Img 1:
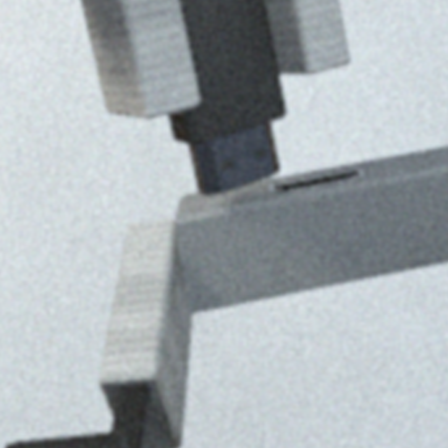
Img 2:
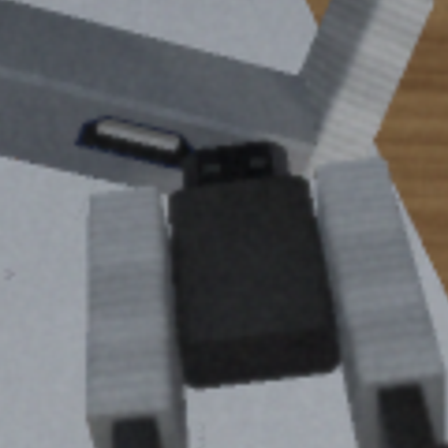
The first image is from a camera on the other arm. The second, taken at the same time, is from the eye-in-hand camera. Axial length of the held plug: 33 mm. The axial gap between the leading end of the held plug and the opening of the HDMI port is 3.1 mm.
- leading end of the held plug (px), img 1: x=243, y=183
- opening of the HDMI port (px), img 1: x=316, y=181
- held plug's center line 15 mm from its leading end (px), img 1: x=224, y=92
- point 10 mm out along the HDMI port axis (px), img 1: x=307, y=123
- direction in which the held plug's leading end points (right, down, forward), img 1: [0.19, 0.97, 0.12]
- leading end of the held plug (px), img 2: x=233, y=155
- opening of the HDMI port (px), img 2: x=137, y=141
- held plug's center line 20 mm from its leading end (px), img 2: x=248, y=269
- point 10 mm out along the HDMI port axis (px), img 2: x=137, y=193
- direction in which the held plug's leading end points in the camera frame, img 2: [-0.06, -0.58, 0.81]
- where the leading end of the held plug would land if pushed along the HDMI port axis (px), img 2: x=232, y=140
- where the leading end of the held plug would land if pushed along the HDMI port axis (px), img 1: x=246, y=201
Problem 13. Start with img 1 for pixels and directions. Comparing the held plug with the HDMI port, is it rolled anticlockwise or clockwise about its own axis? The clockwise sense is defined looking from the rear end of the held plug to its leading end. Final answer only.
anticlockwise
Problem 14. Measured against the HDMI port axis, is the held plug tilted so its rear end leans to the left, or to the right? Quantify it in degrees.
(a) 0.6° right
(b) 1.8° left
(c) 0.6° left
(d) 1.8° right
b
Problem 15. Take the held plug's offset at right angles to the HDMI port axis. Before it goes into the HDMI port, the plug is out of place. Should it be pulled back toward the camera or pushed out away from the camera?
Pushed out
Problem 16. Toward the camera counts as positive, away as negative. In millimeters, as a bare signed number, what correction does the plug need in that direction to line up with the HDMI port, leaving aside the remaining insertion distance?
-5
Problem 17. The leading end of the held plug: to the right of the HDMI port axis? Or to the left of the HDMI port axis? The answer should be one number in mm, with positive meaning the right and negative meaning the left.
-12
